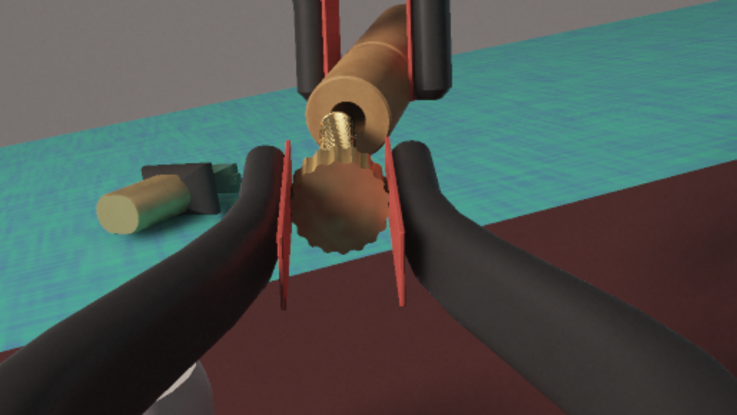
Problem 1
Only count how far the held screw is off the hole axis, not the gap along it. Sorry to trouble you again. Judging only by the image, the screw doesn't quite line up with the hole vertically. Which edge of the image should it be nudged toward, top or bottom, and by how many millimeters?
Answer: Top, 1.4 mm
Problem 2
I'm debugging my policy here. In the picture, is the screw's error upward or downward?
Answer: Downward
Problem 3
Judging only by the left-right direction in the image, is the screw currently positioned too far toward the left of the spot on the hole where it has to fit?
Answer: Yes
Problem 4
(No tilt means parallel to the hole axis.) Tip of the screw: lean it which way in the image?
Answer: Right
